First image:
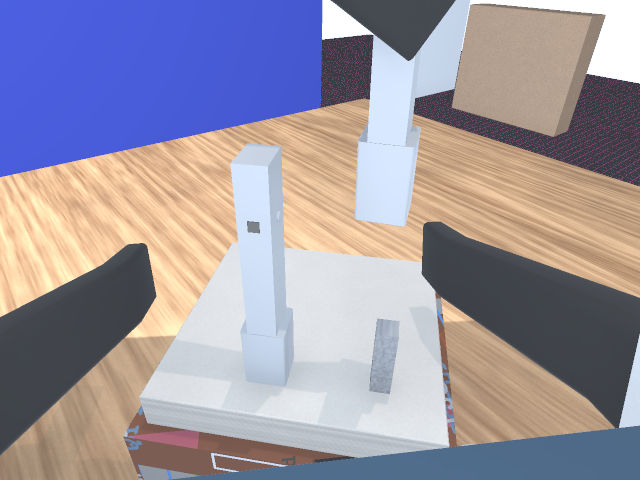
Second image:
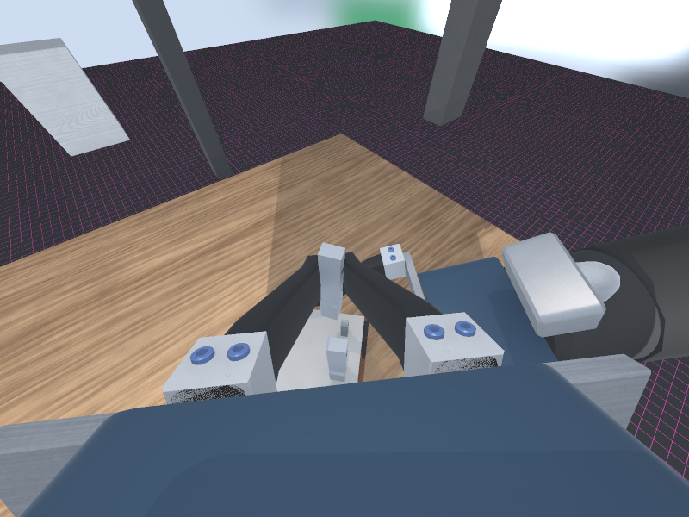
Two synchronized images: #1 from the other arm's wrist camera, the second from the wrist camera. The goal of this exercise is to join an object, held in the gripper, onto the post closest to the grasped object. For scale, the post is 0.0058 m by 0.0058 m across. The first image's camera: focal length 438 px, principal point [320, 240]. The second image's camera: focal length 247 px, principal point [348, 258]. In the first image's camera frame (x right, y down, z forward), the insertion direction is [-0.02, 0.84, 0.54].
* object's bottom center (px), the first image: [383, 210]
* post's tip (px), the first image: [387, 327]
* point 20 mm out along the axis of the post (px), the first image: [396, 265]
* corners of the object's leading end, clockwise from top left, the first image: [364, 195], [411, 202], [405, 227], [353, 220]
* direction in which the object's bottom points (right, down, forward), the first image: [0.01, 0.82, 0.57]
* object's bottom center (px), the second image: [331, 310]
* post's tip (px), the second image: [344, 322]
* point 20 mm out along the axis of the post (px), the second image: [344, 312]
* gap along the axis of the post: 29 mm
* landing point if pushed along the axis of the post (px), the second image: [332, 326]
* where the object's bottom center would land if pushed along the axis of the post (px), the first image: [373, 303]
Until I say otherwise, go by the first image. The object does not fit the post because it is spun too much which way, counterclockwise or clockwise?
clockwise
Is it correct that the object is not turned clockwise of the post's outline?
No
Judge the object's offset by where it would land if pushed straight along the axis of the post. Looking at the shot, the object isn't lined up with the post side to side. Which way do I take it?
Right
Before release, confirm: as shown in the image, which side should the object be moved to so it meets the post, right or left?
Right
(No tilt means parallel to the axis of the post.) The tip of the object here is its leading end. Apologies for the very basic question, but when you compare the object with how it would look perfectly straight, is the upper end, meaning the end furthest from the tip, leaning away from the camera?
No
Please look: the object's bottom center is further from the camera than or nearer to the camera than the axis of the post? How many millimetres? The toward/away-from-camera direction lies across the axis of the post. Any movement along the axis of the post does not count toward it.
further, 9 mm
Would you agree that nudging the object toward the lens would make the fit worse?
No
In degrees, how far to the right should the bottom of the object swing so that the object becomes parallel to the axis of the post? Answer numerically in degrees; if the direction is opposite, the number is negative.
-1
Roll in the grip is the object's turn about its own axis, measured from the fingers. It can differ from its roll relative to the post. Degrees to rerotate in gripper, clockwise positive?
-21°
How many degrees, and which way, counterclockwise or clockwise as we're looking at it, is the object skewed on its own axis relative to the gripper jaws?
21 degrees clockwise
